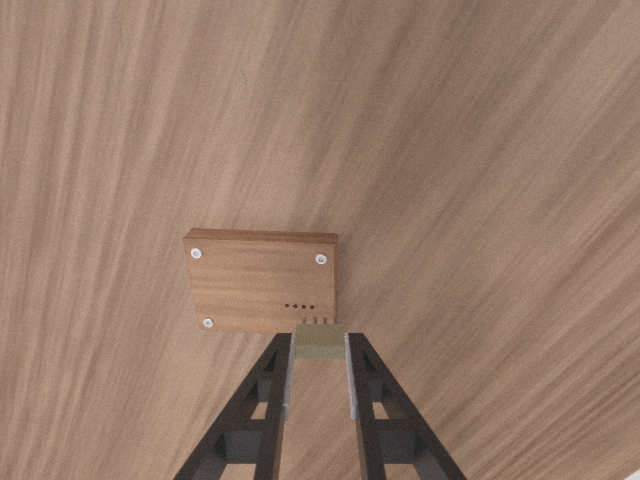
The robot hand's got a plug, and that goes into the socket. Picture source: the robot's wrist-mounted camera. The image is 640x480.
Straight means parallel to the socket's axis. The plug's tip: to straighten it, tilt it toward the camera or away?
Toward, by 8°.
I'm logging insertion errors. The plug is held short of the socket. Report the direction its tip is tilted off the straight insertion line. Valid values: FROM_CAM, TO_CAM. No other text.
FROM_CAM
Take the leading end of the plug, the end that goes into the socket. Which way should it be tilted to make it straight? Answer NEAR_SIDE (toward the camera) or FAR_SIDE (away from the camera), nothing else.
NEAR_SIDE
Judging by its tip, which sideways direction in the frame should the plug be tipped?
Right
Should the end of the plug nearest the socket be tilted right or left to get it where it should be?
right
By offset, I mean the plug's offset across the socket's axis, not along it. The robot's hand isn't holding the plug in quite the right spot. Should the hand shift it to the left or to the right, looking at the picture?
It should shift it to the left.
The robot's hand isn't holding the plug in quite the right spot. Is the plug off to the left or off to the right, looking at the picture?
It's off to the right.
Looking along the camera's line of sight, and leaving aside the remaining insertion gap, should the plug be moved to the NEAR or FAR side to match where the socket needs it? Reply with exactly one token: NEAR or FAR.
FAR
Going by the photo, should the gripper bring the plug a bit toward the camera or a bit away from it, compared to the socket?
A bit away from the camera, 15.0 mm.
